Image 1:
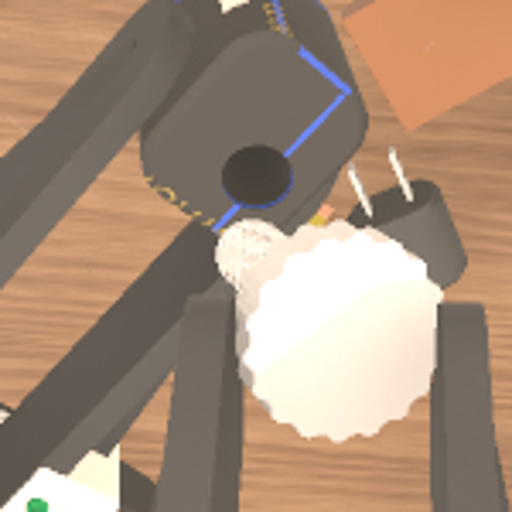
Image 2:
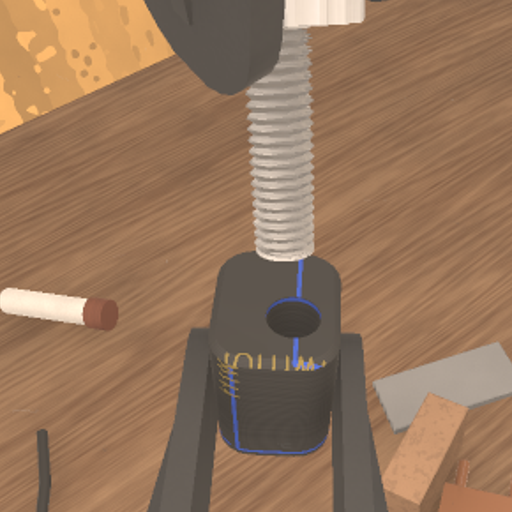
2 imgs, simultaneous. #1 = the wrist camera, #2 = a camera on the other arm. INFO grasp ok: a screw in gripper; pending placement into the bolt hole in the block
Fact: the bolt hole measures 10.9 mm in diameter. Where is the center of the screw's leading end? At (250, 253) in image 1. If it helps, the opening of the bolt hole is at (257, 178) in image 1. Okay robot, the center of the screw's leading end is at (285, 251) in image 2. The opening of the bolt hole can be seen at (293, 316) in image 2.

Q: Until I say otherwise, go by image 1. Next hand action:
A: Swing the screw's back end 13° left and 16° away from the camera, pivoting on its tip. Move the screw 3.3 mm right. Then slide it straight in.
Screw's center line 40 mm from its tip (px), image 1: (348, 340)
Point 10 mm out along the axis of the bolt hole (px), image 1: (265, 212)
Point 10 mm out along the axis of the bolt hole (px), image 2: (295, 279)
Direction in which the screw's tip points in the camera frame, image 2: [-0.01, 0.83, 0.56]
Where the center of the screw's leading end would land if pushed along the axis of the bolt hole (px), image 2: (283, 327)
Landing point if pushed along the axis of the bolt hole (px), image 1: (236, 184)
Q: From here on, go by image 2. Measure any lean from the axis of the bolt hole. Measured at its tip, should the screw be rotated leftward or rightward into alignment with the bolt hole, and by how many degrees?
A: Leftward, 3°
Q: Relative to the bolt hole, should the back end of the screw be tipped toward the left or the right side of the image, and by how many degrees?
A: Toward the right side, 3 degrees
